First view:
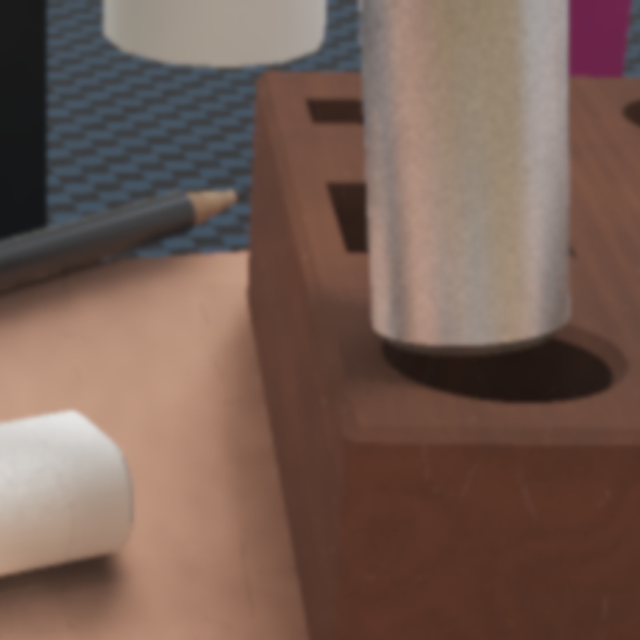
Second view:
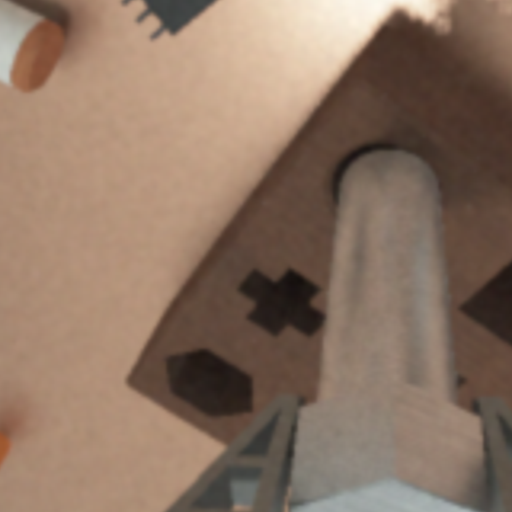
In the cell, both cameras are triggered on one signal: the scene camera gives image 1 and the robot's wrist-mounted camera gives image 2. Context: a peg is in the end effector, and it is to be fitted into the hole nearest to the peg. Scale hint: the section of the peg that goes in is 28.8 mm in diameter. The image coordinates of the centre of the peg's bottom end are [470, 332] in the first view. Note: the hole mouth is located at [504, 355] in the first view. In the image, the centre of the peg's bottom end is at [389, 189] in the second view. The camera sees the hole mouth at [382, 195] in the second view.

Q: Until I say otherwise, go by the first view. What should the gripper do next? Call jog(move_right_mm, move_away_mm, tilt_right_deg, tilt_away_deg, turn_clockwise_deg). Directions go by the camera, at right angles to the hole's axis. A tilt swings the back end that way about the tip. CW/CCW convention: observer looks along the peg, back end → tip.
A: jog(5.3, 1.3, 7, -6, 0)
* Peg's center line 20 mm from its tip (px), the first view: [467, 197]
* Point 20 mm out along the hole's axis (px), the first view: [517, 226]
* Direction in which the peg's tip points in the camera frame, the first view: [0.07, 0.92, 0.38]
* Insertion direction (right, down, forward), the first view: [-0.03, 0.87, 0.48]
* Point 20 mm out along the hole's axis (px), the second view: [370, 232]
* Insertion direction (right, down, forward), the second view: [0.17, -0.57, 0.80]
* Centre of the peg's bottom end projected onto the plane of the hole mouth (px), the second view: [391, 182]
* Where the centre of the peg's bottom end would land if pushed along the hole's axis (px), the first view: [468, 356]
